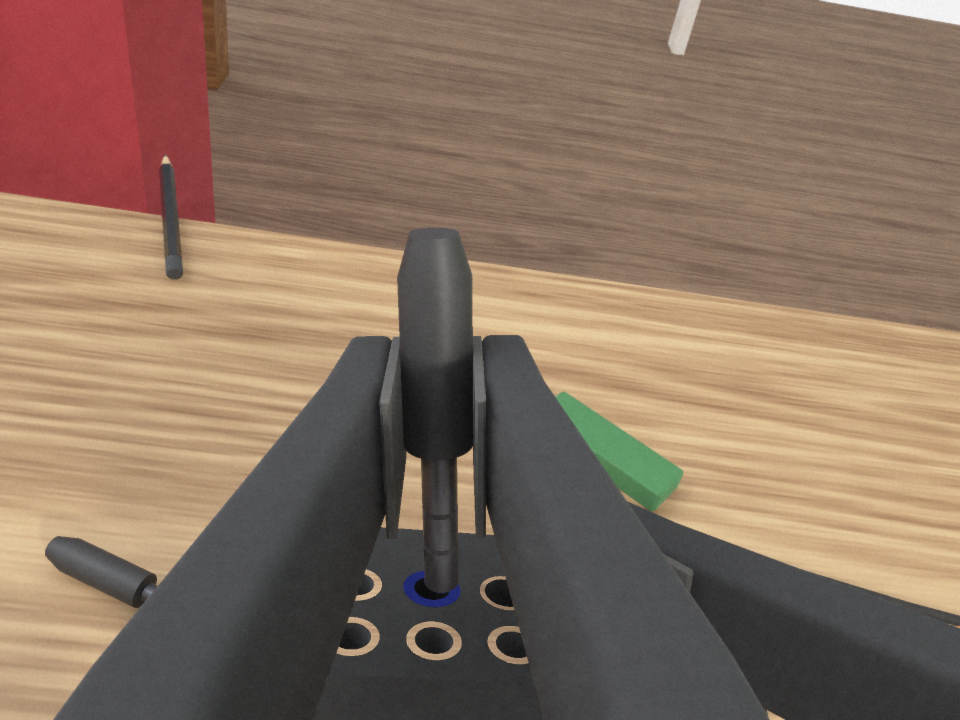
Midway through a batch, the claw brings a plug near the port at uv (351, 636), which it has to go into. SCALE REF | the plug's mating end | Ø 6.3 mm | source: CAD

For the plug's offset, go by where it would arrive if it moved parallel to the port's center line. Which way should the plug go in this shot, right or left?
It should go left.

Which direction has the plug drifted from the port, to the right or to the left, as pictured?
It has drifted to the right.

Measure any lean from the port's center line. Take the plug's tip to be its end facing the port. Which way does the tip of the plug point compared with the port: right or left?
Right

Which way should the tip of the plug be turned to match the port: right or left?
Left

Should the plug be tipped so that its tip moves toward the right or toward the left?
Its tip should move toward the left.

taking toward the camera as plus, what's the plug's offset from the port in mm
-8 mm

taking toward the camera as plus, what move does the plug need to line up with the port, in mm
+8 mm

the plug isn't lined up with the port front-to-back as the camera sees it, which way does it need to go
forward, toward the camera
